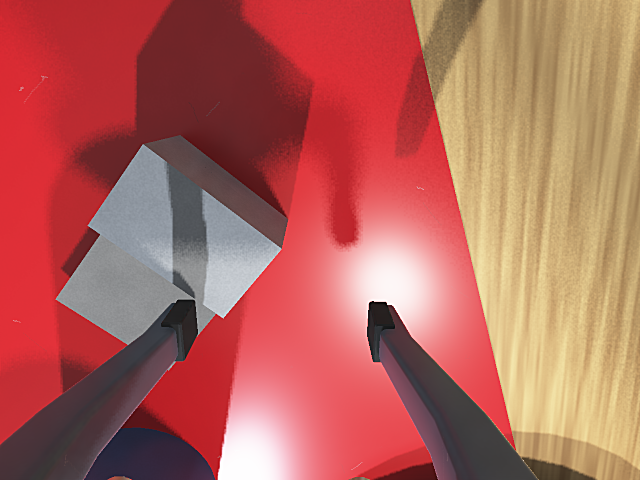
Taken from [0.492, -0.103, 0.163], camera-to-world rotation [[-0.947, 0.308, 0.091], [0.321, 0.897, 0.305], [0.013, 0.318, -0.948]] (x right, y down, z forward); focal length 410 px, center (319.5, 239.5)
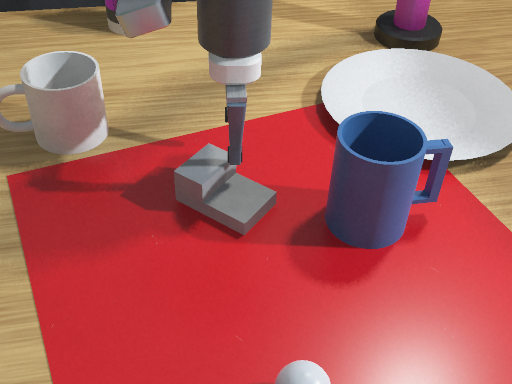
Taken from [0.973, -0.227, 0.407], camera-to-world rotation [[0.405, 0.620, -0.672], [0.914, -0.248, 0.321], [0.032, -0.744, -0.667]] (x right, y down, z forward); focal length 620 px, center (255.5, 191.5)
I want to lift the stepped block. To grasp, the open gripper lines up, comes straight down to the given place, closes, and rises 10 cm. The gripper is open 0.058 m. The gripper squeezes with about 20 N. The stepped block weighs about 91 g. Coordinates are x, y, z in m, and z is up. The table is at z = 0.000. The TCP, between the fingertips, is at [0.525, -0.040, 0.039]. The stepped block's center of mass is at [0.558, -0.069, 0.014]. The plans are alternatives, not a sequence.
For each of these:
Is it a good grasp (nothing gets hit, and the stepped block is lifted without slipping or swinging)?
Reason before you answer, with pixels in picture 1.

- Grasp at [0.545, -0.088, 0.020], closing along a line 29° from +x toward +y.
Open fingertips: [138, 252] and [238, 133]
Their height above the table: 0.020 m
Way in: clear.
The fingers overlap it by 0.016 m from their tips.
Width at the pads: 0.032 m
Once gripped, the pads press on it head-on.
Weight: about 91 g
Center of mass: [181, 248], 0.018 m horizontally from the middle of where it's gripped
The pads can hold that.
Answer: Yes

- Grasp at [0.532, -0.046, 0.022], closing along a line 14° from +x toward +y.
Open fingertips: [200, 325] and [327, 250]
Their height above the table: 0.022 m
Way in: clear.
The fingers overlap it by 0.014 m from their tips.
They only catch its edge, so the first finger pushes it aside.
Answer: No

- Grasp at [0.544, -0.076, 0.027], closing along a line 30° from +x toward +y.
Open fingertips: [148, 288] and [248, 167]
Their height above the table: 0.027 m
Way in: clear.
The fingers overlap it by 0.009 m from their tips.
Width at the pads: 0.032 m
Once gripped, the pads press on it head-on.
Weight: about 91 g
Center of mass: [181, 248], 0.014 m horizontally from the middle of where it's gripped
The pads can hold that.
Answer: Yes
